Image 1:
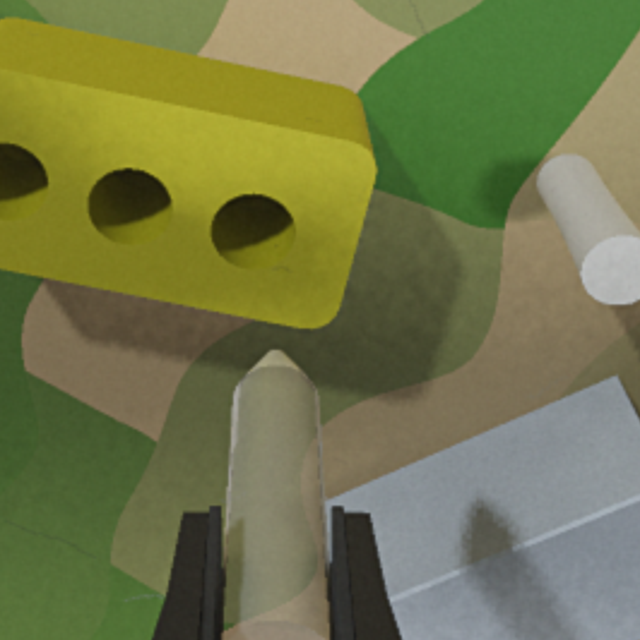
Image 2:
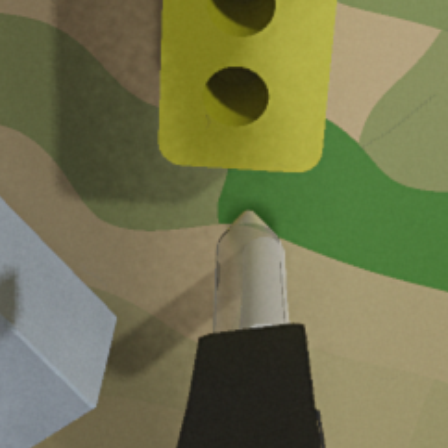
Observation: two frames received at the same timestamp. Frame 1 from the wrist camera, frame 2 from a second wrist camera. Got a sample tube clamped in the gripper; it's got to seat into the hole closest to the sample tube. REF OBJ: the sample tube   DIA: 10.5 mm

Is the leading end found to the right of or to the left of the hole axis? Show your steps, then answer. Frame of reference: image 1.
Leading end at [275, 358], hole at [253, 231]
Gap along the axis ≈ 39.6 mm
Pushed straight in, it lands at [275, 217]
Its miss has a component of 21.8 px right
Scale that way ≈ 6.02 px/mm
Offset = 21.8 / 6.02 = 3.6 mm
Answer: right
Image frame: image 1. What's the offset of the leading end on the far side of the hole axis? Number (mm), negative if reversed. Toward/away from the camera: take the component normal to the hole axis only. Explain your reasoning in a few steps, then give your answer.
Image 1: leading end at [275, 358], hole at [253, 231]
Image 2: leading end at [248, 217], hole at [235, 96]
Let g be the gap along the axis, d the offset away from image 1's camera, and s the offset to the right in image 1
s ≈ 3.6 mm
In image 1 it looks 16.2 mm out along the axis: 0.47 g + 0.88 d - 0.02 s = 16.2
In image 2 it looks 3.4 mm across the axis (right is positive): -0.98 d + 0.2 s = 3.4
Solving: g = 39.7 mm, d = -2.7 mm
Answer: -2.7
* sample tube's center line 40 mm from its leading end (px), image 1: [276, 597]
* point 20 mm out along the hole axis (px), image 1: [250, 296]
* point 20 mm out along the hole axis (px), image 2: [233, 142]
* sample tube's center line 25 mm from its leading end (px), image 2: [250, 319]
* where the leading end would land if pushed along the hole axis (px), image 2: [250, 110]
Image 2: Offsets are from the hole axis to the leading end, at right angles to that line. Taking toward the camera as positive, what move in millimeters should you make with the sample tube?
3.1 mm
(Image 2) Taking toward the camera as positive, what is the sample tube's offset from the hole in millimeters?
-3.1 mm
